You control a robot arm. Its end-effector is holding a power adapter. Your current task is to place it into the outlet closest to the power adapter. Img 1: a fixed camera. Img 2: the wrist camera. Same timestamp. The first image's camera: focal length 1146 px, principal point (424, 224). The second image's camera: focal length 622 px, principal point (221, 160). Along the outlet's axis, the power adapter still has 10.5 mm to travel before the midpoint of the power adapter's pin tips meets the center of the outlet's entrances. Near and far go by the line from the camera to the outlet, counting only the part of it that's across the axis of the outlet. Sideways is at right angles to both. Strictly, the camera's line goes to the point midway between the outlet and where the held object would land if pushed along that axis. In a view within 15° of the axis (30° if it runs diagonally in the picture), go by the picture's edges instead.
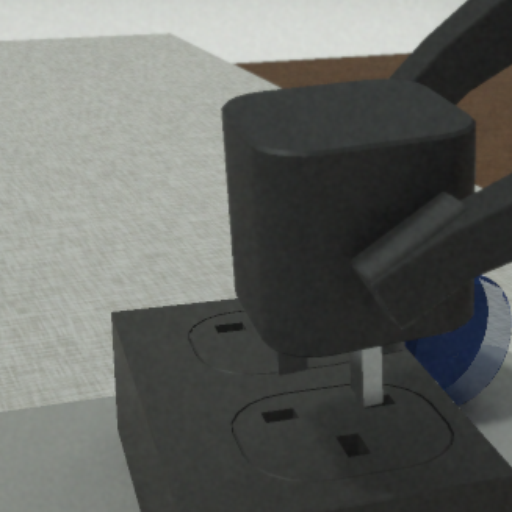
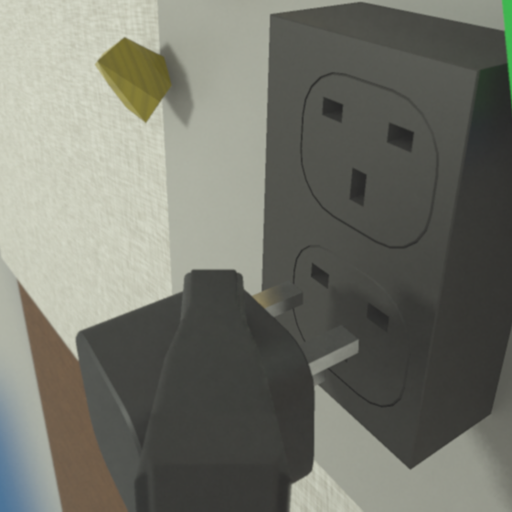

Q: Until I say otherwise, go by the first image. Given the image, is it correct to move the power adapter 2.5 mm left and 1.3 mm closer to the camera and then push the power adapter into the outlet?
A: No. Swing the power adapter's tail end 2 degrees right and 4 degrees farther from the camera, pivoting on its tip. Then make that move, and push it straight in.
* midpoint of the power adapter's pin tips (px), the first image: (354, 380)
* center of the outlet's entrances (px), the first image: (342, 428)
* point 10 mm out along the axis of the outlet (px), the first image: (342, 385)
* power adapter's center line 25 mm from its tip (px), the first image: (351, 271)
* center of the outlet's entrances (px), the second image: (344, 323)
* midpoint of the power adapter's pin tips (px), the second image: (322, 342)
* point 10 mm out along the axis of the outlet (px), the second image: (316, 337)
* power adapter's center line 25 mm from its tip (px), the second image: (241, 380)
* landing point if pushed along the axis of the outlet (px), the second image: (351, 327)
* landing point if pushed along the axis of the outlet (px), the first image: (353, 425)
